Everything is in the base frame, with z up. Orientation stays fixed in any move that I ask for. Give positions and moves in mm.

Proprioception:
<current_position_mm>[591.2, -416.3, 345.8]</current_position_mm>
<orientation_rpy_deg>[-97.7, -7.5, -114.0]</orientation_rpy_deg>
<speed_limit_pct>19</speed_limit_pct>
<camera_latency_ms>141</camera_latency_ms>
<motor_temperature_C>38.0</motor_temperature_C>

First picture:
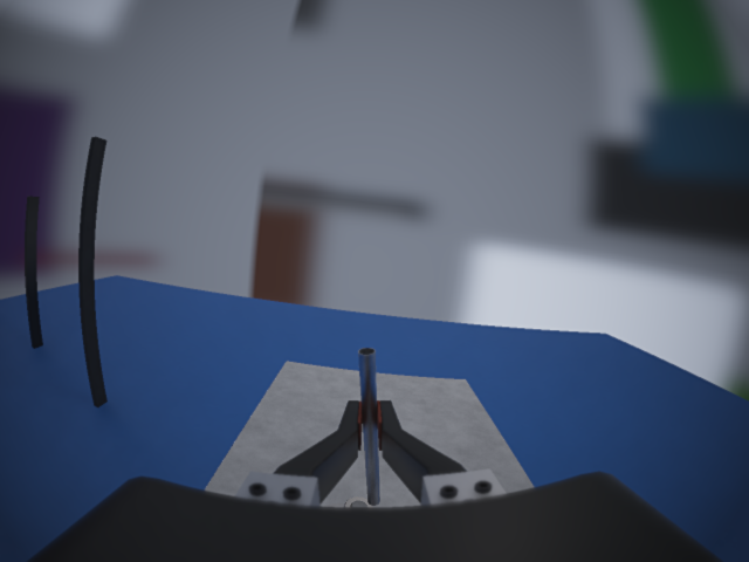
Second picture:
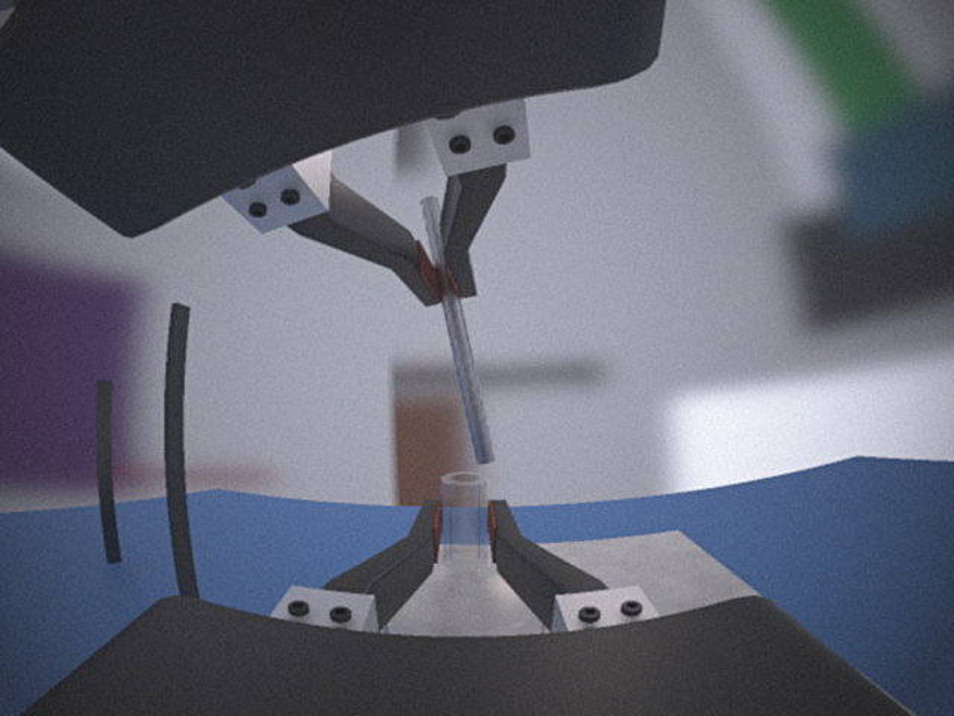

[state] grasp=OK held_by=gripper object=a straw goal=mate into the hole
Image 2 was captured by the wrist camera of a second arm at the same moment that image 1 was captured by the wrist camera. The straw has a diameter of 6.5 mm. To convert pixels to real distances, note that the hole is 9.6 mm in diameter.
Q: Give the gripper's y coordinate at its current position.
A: -416.3
